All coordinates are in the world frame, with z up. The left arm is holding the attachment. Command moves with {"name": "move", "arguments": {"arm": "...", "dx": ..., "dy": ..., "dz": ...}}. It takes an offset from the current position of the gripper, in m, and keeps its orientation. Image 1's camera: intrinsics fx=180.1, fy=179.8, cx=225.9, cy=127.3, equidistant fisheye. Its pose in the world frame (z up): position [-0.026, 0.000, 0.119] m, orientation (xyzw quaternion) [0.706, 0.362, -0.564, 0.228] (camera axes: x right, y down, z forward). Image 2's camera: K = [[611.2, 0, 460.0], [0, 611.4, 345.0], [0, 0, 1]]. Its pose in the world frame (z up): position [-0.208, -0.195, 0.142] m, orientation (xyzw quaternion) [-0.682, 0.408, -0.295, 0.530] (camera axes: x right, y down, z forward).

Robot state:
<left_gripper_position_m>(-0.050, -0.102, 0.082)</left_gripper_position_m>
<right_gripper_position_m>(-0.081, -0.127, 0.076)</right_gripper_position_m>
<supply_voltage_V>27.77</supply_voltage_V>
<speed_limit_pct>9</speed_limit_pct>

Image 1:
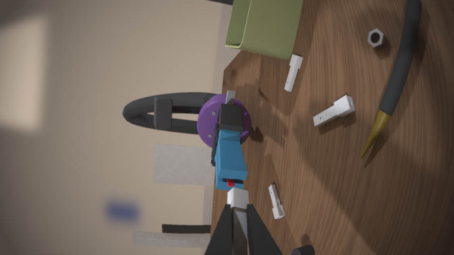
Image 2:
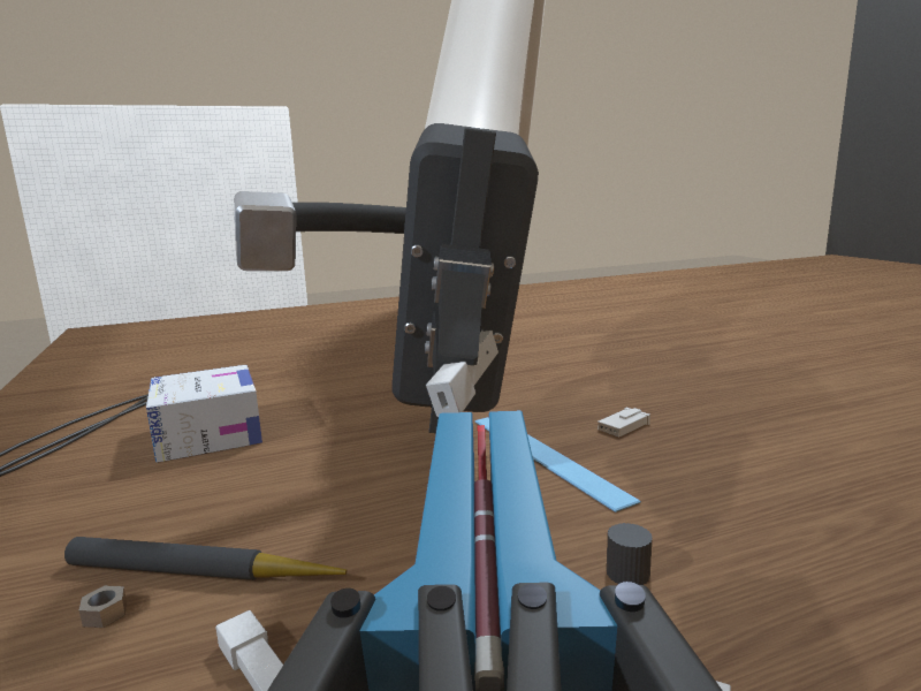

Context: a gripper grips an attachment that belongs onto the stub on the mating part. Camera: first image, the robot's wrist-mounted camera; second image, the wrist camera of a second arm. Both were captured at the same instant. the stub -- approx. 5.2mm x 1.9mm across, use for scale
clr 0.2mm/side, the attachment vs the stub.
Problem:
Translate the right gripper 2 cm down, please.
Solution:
{"name": "move", "arguments": {"arm": "right", "dx": 0.000, "dy": 0.000, "dz": -0.020}}
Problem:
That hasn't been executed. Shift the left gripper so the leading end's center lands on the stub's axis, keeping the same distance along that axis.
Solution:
{"name": "move", "arguments": {"arm": "left", "dx": 0.005, "dy": -0.010, "dz": 0.001}}
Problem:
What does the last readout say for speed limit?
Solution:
9%
